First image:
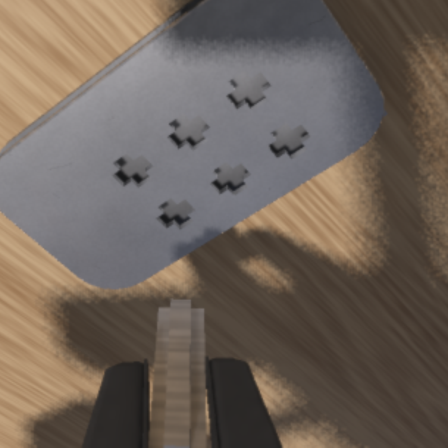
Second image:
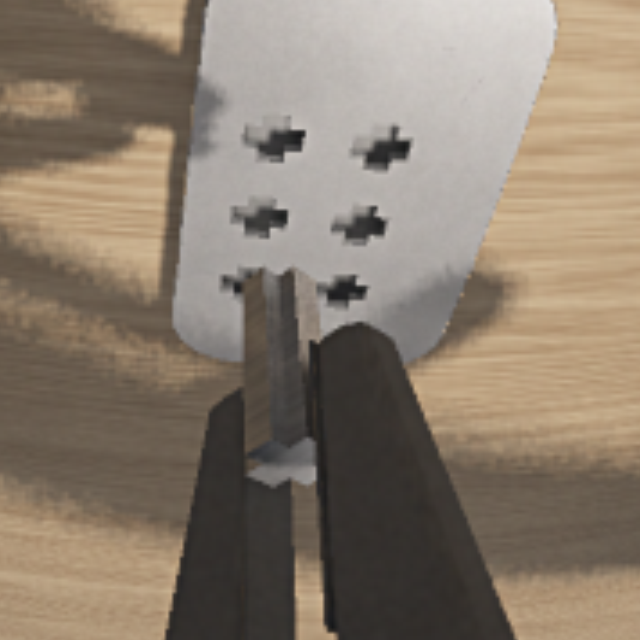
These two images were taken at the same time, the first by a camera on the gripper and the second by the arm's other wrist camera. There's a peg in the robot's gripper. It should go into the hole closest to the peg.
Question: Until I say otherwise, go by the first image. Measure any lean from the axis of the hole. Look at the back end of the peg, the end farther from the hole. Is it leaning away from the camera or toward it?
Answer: Away

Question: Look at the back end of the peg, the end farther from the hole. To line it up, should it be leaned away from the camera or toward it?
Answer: Toward it

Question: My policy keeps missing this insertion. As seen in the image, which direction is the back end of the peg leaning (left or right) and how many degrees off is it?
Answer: Left, 4.4 degrees

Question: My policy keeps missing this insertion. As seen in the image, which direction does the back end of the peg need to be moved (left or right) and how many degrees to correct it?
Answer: Right, 4.4 degrees
